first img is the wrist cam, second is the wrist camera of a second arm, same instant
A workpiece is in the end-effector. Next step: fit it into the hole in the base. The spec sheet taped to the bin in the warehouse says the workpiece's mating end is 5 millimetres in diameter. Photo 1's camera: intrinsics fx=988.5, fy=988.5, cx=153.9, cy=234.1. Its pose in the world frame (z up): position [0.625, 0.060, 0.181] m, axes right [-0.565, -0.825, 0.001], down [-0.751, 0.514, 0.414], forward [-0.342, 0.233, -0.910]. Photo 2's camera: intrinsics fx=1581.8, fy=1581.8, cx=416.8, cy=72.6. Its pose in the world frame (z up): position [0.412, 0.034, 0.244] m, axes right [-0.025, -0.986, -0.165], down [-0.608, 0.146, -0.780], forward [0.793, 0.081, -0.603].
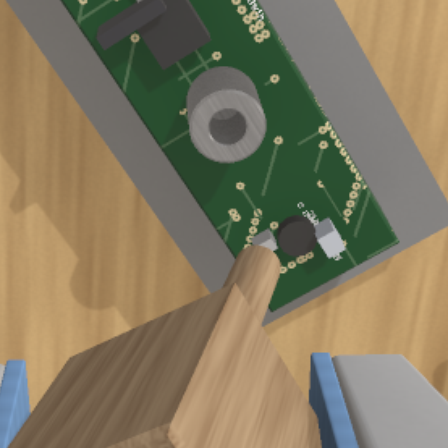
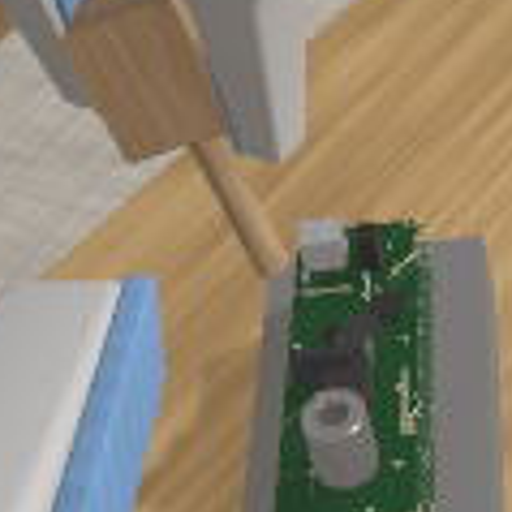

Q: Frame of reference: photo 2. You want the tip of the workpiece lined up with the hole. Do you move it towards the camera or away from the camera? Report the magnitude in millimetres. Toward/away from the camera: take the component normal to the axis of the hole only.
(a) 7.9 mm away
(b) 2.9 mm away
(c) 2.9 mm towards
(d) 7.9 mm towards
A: b
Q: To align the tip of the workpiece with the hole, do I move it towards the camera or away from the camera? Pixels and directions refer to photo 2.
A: Away
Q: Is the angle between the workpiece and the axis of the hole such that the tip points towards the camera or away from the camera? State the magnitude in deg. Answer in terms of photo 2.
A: 12 deg towards
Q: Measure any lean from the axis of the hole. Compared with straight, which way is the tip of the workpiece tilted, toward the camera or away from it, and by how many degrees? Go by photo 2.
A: Toward the camera, 12°
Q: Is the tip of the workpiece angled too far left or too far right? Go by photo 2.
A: Too far right
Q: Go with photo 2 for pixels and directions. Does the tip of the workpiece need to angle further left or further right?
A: Further left
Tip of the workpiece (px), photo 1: (257, 266)
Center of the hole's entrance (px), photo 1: (227, 127)
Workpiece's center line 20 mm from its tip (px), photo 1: (219, 357)
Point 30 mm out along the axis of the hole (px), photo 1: (246, 211)
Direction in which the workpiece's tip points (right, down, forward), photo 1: [0.27, -0.38, 0.88]
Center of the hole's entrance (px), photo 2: (332, 412)
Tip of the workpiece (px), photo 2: (273, 267)
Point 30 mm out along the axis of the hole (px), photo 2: (293, 283)
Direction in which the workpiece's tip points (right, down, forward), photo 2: [0.37, 0.82, 0.43]
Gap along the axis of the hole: 37.1 mm
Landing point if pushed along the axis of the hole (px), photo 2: (324, 430)
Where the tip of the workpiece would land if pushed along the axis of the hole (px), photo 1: (232, 150)
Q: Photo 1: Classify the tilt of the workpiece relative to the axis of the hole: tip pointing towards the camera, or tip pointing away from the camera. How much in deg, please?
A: 5 deg away
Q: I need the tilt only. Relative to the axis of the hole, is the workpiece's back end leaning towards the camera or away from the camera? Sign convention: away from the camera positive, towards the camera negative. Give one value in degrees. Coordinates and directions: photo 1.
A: -5
